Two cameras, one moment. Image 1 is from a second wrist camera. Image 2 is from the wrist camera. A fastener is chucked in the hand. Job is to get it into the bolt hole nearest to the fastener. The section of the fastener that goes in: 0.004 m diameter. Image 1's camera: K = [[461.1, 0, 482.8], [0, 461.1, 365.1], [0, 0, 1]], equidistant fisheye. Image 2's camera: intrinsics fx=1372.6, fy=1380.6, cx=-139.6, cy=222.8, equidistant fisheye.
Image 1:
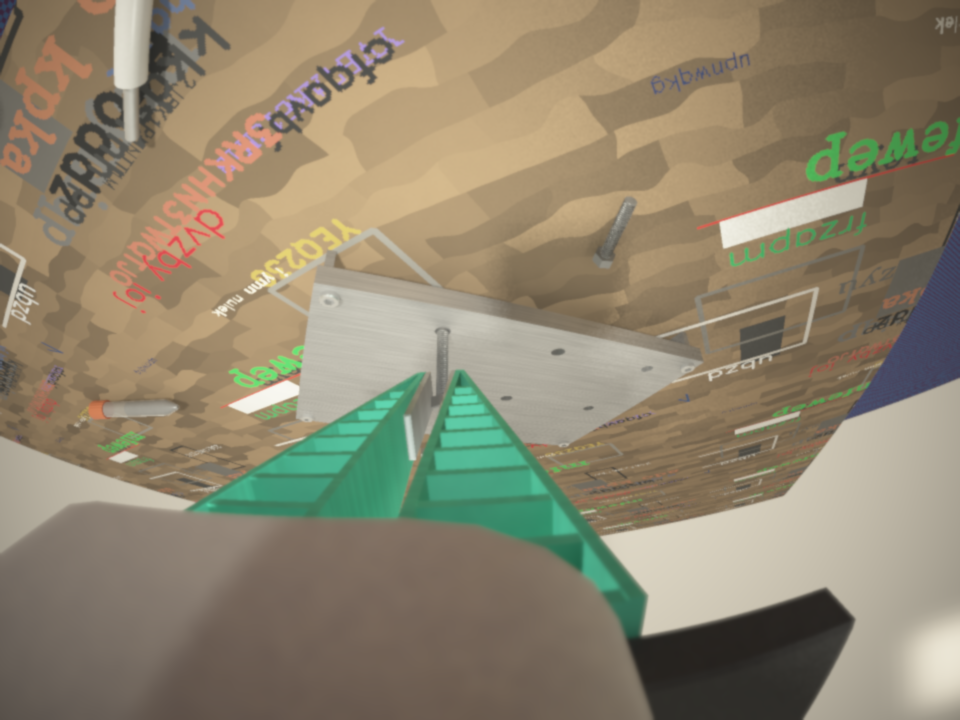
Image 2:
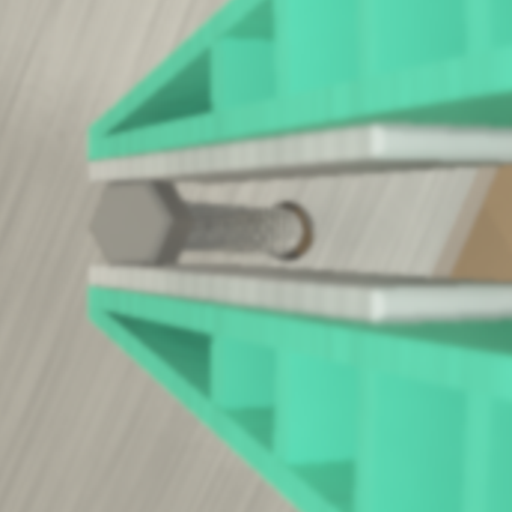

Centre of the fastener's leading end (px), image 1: (442, 332)
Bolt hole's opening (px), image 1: (442, 331)
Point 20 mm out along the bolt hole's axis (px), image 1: (443, 385)
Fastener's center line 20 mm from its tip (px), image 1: (442, 387)
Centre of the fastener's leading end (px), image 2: (282, 231)
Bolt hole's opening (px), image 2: (286, 231)
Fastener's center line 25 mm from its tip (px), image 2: (143, 223)
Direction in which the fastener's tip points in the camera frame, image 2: [0.67, 0.03, 0.74]
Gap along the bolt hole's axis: 0.2 mm
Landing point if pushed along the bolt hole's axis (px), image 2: (283, 231)
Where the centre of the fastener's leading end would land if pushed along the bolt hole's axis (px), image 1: (442, 331)
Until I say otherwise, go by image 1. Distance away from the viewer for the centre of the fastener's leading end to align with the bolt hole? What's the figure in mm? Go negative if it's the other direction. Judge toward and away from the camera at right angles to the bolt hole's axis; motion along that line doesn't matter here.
-0.3
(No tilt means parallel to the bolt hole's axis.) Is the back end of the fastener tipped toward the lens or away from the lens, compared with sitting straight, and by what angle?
Away from the lens, 2°
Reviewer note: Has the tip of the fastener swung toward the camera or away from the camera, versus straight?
The tip has swung 2° toward the camera.
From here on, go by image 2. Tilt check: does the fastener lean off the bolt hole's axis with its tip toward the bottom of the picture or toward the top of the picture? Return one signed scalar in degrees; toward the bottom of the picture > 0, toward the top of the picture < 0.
+2
